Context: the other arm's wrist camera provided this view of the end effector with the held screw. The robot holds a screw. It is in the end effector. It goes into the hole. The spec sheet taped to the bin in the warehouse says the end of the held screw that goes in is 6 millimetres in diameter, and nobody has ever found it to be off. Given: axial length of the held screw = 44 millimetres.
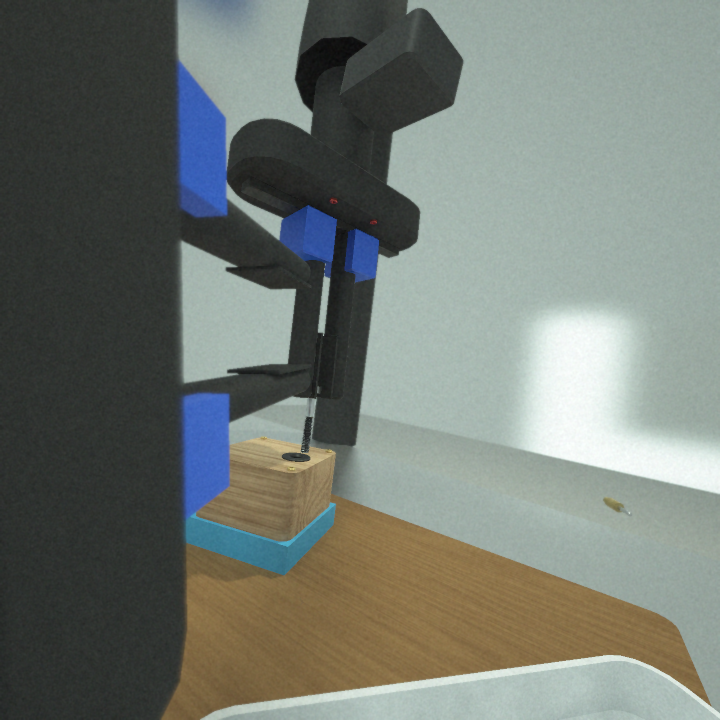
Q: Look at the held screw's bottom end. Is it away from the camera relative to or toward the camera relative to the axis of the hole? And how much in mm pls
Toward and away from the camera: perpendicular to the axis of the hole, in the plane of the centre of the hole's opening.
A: Can't tell exactly from this view: somewhere between 3.0 mm toward and 8.0 mm away. A closer look or another angle would help.

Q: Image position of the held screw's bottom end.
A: (304, 452)

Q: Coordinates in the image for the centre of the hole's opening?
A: (296, 456)

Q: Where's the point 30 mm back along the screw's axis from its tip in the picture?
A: (310, 406)

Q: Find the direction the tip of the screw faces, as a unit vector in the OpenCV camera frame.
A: [-0.11, 0.98, -0.14]

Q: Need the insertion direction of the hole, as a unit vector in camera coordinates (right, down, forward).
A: [-0.12, 0.99, -0.03]

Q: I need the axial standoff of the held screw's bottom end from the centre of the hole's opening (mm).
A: 2.1 mm

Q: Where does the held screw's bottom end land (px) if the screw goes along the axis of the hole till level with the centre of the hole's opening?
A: (304, 455)
